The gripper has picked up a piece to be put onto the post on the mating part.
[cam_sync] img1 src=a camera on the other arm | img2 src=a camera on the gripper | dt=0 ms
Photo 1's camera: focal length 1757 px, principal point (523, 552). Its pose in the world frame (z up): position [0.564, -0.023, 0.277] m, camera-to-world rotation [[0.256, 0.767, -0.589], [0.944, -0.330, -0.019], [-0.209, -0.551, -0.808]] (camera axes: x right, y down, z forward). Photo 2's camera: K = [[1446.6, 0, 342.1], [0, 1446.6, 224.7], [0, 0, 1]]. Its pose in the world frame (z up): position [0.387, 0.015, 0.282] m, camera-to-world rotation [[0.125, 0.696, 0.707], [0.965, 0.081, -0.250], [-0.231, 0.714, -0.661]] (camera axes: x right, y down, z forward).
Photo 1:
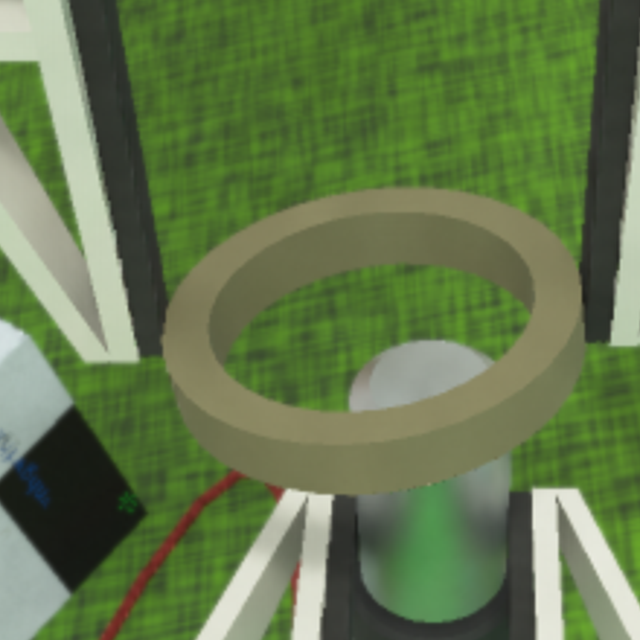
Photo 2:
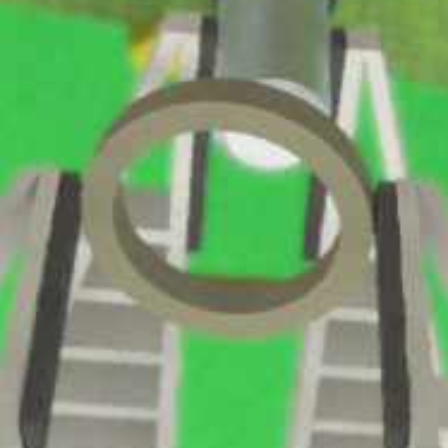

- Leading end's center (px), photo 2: (232, 199)
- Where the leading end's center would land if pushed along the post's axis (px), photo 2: (234, 157)
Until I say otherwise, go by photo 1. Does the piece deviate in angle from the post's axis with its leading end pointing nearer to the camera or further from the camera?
Nearer
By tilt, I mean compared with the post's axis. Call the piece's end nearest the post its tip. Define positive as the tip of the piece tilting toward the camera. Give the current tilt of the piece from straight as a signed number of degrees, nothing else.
7.7
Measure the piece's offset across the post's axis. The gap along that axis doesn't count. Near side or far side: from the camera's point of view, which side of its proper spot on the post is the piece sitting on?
Near side
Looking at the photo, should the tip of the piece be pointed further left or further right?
It should be pointed further left.
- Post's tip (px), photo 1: (431, 383)
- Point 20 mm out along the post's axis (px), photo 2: (266, 286)
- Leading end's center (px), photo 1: (380, 358)
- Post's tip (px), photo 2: (270, 135)
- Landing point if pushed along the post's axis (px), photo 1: (383, 417)
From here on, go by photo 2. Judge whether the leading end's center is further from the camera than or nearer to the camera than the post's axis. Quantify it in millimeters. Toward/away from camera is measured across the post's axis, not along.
Further, 3 mm
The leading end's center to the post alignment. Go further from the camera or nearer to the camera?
Nearer
